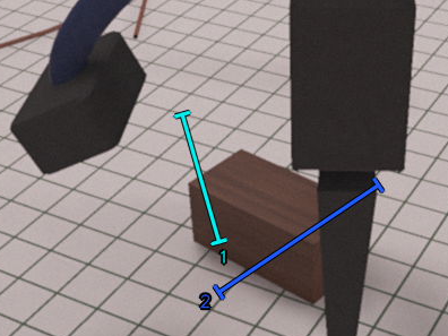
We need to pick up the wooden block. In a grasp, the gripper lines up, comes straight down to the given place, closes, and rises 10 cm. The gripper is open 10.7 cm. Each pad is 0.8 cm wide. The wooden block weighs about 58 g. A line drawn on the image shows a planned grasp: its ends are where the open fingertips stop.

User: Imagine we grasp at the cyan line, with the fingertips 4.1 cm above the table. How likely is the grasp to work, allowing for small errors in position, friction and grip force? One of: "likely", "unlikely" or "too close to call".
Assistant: unlikely
